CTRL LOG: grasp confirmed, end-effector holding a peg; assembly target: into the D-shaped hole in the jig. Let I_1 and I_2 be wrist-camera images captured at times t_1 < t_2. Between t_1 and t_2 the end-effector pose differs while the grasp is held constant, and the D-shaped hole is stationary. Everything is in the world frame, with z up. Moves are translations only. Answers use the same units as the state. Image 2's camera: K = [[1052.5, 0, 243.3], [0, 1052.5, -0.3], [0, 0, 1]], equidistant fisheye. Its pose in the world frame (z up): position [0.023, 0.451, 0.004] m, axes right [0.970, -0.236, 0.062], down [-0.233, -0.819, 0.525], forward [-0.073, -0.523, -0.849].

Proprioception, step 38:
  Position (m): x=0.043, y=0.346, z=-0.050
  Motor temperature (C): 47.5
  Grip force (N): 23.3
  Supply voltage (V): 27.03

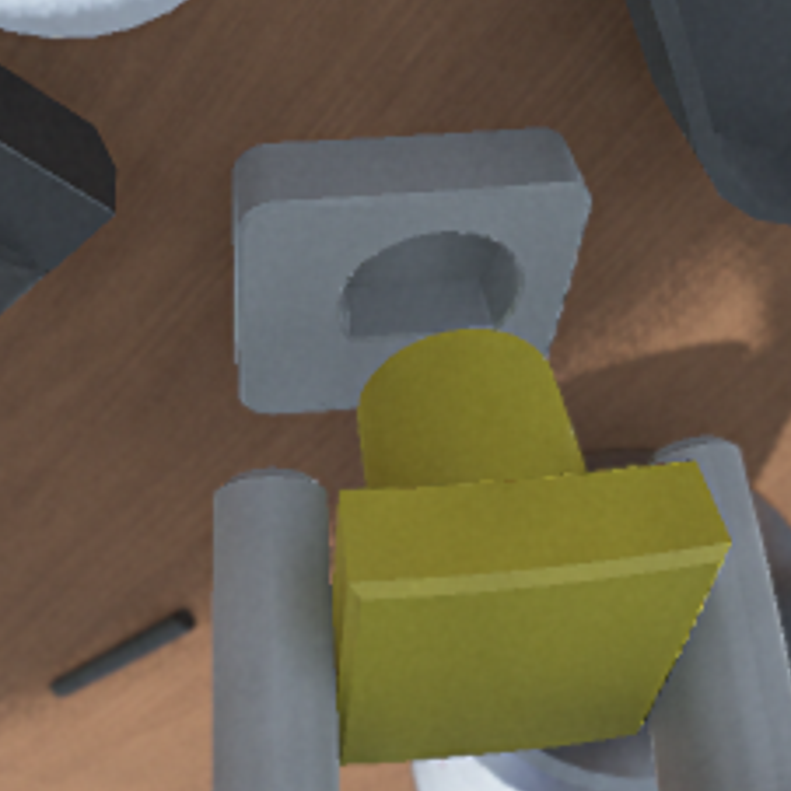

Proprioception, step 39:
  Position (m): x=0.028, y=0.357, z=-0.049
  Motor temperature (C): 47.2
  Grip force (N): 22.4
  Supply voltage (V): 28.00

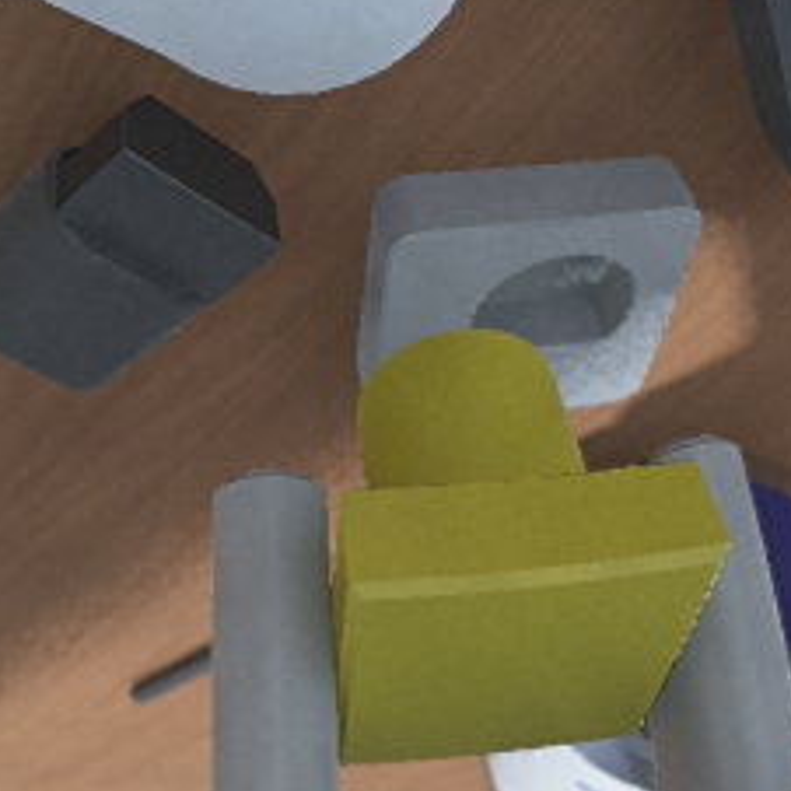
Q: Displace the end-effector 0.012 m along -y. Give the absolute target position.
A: x=0.028, y=0.345, z=-0.049
